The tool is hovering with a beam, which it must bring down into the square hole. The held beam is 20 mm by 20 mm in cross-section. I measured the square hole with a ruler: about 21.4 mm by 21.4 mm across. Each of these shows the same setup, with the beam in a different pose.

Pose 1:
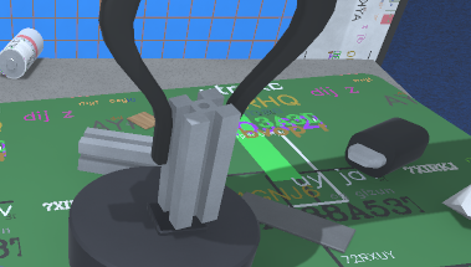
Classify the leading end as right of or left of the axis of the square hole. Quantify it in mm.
4.0 mm right

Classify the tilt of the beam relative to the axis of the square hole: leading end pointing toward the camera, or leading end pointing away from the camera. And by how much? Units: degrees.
6° away

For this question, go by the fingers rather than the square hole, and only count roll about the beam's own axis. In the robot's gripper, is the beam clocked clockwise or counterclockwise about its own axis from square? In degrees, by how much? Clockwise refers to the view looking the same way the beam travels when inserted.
9° counterclockwise

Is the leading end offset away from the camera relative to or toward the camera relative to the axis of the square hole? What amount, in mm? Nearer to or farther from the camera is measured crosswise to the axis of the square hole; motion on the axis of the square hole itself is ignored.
3.0 mm toward
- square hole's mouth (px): (176, 214)
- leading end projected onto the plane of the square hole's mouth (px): (184, 219)

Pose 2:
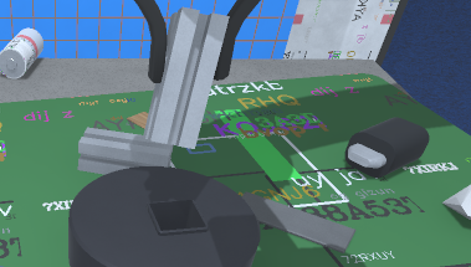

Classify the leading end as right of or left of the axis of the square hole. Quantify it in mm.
9.5 mm left

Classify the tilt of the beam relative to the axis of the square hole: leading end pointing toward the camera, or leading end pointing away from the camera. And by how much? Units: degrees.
27° toward

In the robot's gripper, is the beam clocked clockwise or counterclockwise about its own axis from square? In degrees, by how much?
2° clockwise

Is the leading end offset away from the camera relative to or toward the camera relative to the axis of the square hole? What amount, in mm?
13.0 mm away
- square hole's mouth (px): (176, 214)
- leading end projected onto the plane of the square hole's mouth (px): (159, 196)

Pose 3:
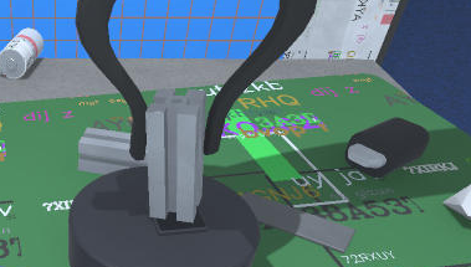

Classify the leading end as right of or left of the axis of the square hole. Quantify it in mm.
1.0 mm left

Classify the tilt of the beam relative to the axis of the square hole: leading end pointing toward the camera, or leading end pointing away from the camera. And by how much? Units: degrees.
4° away

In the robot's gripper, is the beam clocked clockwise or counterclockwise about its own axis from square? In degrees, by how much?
30° clockwise

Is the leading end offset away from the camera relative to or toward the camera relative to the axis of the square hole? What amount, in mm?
3.0 mm away
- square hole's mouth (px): (176, 214)
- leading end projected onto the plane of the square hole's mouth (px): (175, 210)

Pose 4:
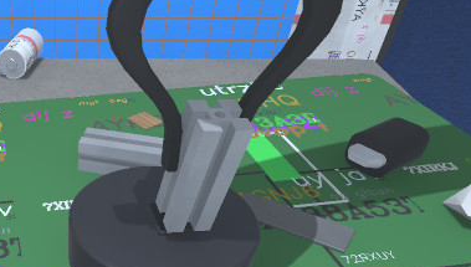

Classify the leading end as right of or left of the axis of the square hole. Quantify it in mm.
2.4 mm right

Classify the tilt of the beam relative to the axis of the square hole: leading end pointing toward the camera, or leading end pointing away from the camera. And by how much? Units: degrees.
6° away

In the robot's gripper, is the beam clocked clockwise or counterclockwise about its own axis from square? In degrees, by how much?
0°

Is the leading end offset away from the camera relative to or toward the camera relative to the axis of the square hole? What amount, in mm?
5.4 mm toward
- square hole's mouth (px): (176, 214)
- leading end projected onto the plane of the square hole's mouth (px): (180, 222)

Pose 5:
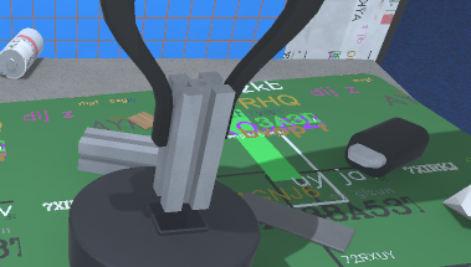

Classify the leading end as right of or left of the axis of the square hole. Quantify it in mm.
0.0 mm

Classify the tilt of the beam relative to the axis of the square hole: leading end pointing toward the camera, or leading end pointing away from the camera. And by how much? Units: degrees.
0°

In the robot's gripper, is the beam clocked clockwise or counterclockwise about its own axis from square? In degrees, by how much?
0°

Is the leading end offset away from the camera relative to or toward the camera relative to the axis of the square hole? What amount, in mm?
0.0 mm
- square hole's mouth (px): (176, 214)
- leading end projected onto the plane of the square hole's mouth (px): (176, 214)

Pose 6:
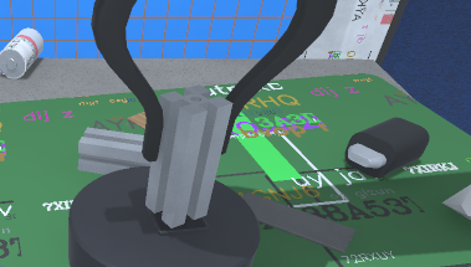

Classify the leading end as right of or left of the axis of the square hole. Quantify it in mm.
1.1 mm left

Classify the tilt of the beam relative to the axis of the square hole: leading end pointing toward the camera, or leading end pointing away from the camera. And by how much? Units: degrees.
0°

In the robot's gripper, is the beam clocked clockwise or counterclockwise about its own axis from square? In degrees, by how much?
21° counterclockwise

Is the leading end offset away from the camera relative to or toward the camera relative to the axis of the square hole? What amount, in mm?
2.7 mm toward
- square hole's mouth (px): (176, 214)
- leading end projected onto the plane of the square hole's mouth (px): (174, 217)

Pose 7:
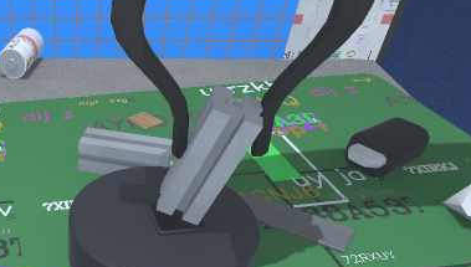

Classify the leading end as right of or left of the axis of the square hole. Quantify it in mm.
0.0 mm

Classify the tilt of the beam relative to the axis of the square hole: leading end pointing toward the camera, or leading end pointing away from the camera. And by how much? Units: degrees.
3° away

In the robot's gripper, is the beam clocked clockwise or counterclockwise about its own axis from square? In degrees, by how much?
10° clockwise

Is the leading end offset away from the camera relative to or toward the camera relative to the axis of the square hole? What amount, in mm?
0.2 mm away
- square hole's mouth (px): (176, 214)
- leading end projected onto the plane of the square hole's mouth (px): (176, 214)

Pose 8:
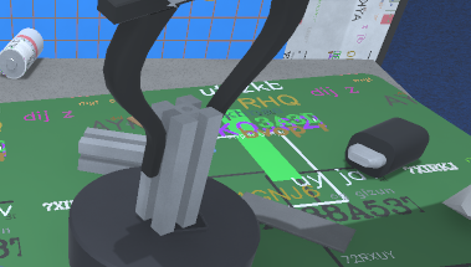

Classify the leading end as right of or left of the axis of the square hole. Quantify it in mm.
5.2 mm left

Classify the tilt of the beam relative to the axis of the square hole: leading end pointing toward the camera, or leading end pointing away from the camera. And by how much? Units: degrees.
1° toward

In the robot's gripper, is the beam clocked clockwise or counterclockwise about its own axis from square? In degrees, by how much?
0°

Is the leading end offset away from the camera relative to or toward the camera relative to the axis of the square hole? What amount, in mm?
4.5 mm toward
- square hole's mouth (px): (176, 214)
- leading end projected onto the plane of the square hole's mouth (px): (164, 218)
